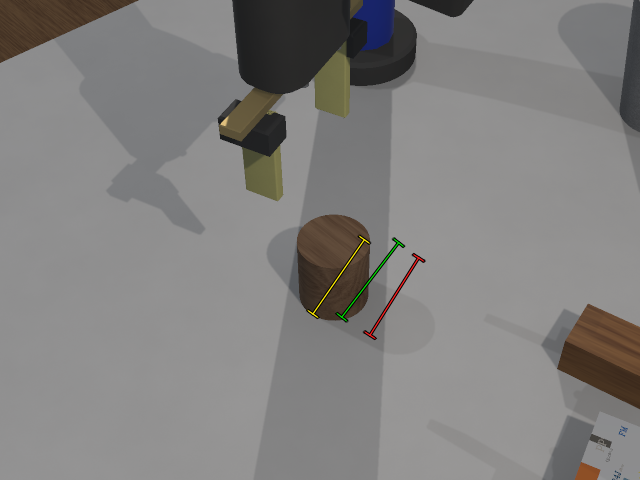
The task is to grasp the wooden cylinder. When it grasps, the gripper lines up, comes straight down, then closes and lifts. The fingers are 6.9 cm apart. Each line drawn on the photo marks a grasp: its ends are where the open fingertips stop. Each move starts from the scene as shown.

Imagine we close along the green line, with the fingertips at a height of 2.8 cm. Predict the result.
It slips out as the fingers close.

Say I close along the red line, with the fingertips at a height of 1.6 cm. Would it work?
No
